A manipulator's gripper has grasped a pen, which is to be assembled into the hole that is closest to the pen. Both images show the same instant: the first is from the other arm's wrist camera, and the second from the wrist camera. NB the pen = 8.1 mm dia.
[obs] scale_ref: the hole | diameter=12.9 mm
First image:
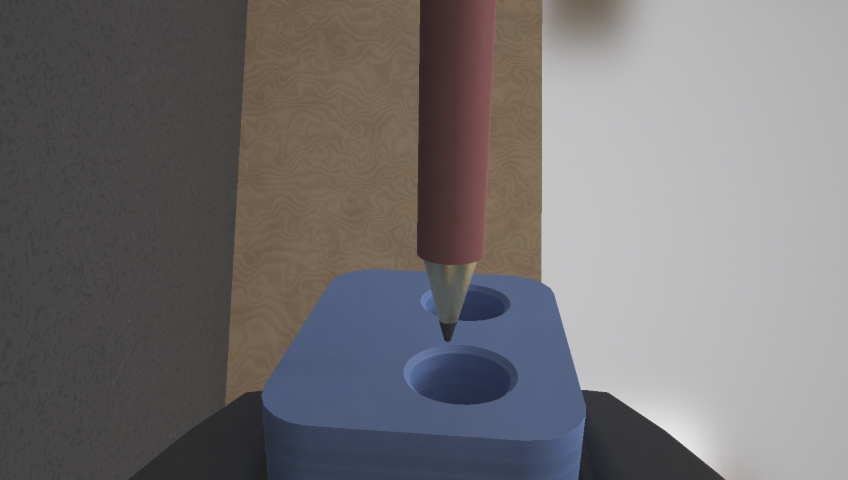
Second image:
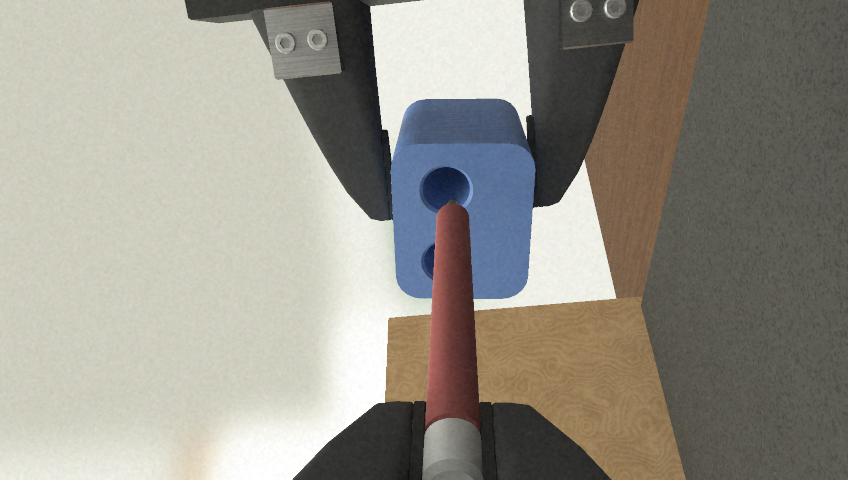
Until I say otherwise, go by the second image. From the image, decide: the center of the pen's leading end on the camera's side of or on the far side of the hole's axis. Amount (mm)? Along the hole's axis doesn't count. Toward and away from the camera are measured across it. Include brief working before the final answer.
The second image: leading end at (452, 199), hole at (446, 190)
The first image: leading end at (447, 340), hole at (460, 372)
Let g be the gap along the axis, d the offset away from the second image's camera, and s the offset to the right in the second image
s ≈ 1.8 mm
In the second image it looks 2.2 mm out along the axis: 0.39 g + 0.92 d - 0.01 s = 2.2
In the first image it looks 3.9 mm out along the axis: 0.86 g + 0.51 d + 0.01 s = 3.9
Solving: g = 4.1 mm, d = 0.7 mm
So: 0.7 mm to the far side
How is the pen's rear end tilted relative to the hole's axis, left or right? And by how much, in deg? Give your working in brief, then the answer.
Leading end at (452, 199)
50 mm back along its center line: (452, 305)
If it were straight, that would be at (453, 305)
The difference has a component of 0.2 px left
At about 5.23 px/mm, that's 0.2 / 5.23 = 0.0 mm
Its rear end leans asin(0.0 / 50) = 0° that way
So: 0 degrees
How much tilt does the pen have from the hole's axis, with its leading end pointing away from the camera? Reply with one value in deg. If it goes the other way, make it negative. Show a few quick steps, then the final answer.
If it were straight, the pen would be seen about 24° from end-on
It's seen about 24° from end-on
Its rear end leans 24 - 24 = 0°
So: 0
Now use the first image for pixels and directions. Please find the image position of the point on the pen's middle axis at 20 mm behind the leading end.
(452, 185)
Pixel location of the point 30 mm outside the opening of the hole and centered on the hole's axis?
(469, 135)
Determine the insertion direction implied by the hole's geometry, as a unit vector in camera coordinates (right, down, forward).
[-0.02, 0.95, 0.31]
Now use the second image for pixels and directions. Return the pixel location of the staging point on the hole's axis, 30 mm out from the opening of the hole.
(444, 242)
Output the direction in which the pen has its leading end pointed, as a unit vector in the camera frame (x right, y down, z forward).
[0.04, -0.47, 0.88]
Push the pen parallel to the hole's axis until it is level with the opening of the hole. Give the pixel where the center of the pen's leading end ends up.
(452, 193)
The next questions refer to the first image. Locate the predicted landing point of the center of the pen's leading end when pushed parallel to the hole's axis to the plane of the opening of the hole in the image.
(446, 368)
